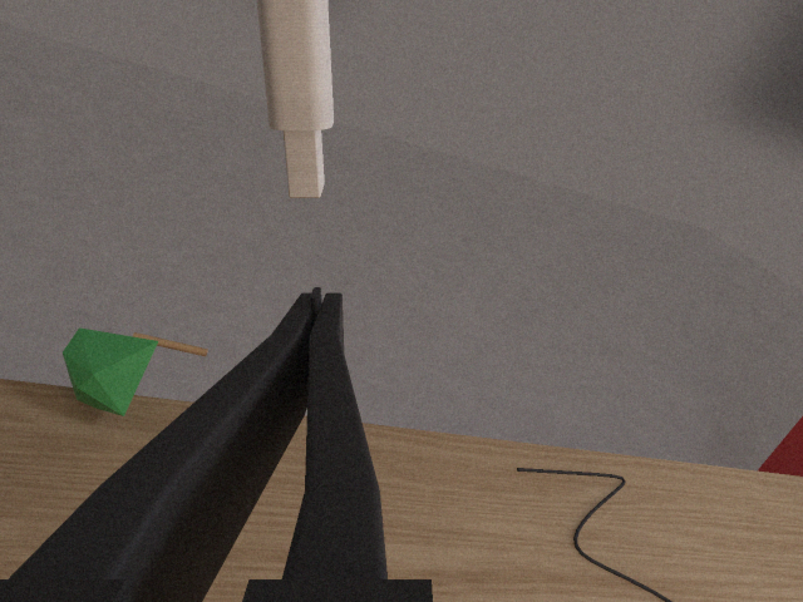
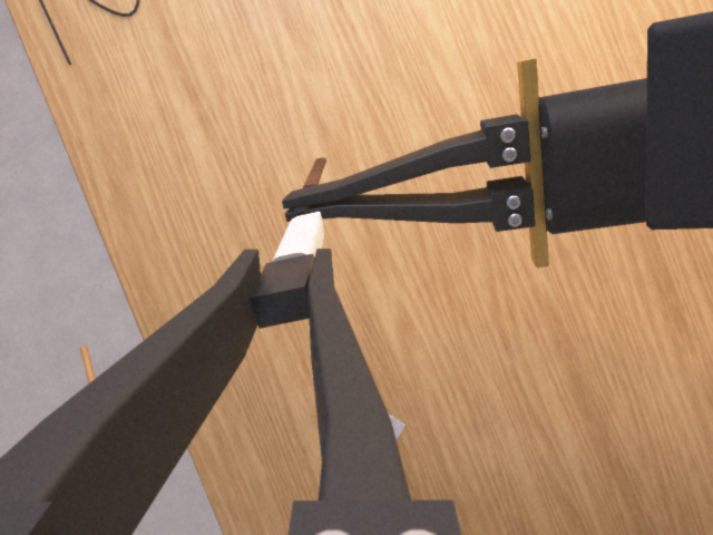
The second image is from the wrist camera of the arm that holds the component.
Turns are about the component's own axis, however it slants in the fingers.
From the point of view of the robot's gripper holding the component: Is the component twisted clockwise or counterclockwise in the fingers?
counterclockwise
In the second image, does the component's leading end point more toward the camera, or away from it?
away
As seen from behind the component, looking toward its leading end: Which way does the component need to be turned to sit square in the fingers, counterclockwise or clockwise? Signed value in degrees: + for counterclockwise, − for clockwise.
-12.3
